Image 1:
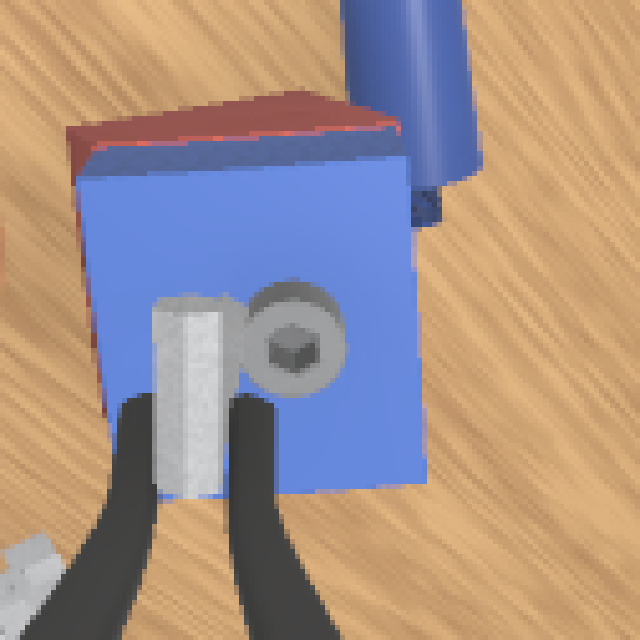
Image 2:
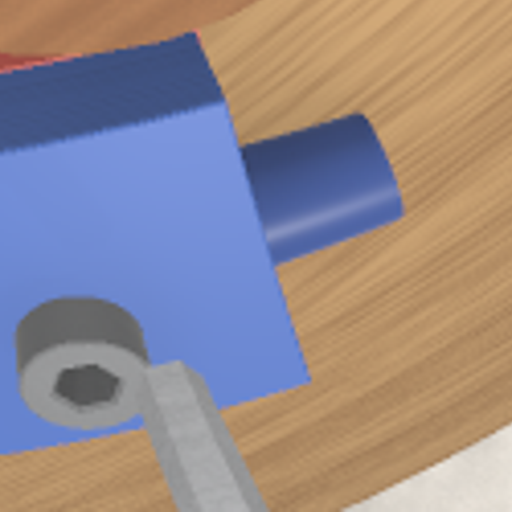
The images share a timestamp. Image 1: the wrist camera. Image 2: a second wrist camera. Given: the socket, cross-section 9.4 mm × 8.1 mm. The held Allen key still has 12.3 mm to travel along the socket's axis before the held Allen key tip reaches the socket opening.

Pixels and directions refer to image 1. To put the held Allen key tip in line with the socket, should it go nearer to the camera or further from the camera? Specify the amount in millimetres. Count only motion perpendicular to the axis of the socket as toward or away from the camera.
10.2 mm further
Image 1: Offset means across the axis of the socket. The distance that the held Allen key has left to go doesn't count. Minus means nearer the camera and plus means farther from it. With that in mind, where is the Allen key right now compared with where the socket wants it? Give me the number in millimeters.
-10.2 mm
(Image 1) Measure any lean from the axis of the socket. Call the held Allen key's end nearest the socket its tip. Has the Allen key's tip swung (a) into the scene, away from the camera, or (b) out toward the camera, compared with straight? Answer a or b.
a
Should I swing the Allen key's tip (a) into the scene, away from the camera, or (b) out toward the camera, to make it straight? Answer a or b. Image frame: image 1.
b
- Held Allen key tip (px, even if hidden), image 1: [224, 318]
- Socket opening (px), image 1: [292, 351]
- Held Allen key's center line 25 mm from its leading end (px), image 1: [210, 371]
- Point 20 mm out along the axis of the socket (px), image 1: [292, 400]
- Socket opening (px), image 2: [87, 388]
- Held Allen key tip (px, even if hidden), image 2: [166, 382]
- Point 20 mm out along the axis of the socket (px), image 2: [107, 491]
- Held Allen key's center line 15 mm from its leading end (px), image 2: [200, 461]
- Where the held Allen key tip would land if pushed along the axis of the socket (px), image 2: [150, 322]
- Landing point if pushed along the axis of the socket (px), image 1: [227, 292]
